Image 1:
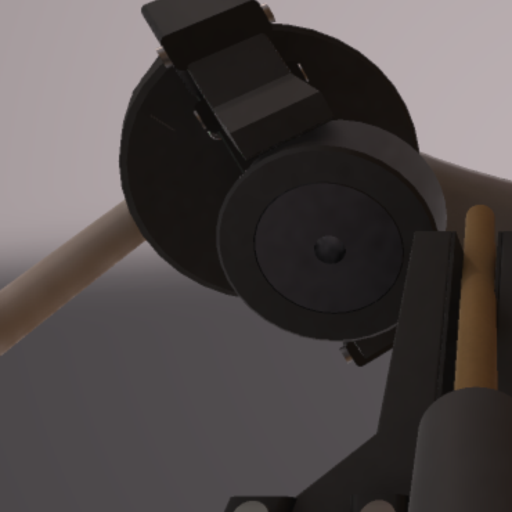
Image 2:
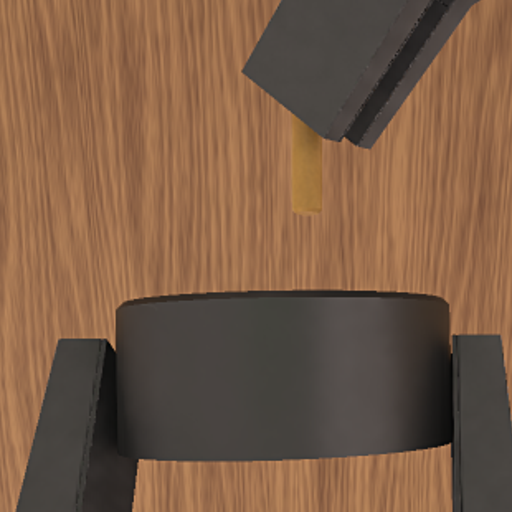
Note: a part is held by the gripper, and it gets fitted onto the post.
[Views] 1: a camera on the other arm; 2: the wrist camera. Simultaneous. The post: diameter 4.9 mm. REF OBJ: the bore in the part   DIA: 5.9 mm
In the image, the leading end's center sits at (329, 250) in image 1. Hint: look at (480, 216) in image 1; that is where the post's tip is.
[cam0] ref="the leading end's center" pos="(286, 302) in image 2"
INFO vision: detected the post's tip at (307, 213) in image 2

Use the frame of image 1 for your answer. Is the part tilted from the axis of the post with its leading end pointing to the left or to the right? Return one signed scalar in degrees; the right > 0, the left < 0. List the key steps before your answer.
Leading end at (329, 250)
10 mm back along its center line: (339, 229)
If it were straight, that would be at (338, 229)
The difference has a component of 1.3 px to the right
At about 5.15 px/mm, that's 1.3 / 5.15 = 0.3 mm
Its tail end leans asin(0.3 / 10) = 2° that way, so its leading end points to the left
Final answer: -2

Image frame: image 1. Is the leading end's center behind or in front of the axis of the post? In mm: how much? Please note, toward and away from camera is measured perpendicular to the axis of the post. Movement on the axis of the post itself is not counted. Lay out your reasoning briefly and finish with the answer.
Image 1: leading end at (329, 250), post at (480, 216)
Image 2: leading end at (286, 302), post at (307, 213)
Let g be the gap along the axis, d the offset away from image 1's camera, and s the offset to the right in image 1
s ≈ -24.4 mm
In image 1 it looks -7.2 mm out along the axis: 0.38 g - 0.9 d - 0.21 s = -7.2
In image 2 it looks 11.4 mm out along the axis: 0.98 g - 0.12 d + 0.12 s = 11.4
Solving: g = 17.2 mm, d = 20.9 mm
Final answer: 20.9 mm behind

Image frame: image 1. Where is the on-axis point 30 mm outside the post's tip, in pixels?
(481, 161)

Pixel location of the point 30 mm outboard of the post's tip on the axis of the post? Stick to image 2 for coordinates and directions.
(307, 399)

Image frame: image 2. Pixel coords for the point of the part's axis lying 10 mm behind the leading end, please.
(288, 380)

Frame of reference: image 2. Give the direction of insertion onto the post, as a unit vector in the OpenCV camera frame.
[-0.01, -1.00, 0.05]

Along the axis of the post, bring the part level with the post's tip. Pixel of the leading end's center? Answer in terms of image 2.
(286, 169)

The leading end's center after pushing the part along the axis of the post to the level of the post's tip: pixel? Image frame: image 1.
(312, 291)

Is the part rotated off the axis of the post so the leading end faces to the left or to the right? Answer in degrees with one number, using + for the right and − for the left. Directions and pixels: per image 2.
-1

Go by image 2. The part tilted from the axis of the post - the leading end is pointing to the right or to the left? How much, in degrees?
1 degree left

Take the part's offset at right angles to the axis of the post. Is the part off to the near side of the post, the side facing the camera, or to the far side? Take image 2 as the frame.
near
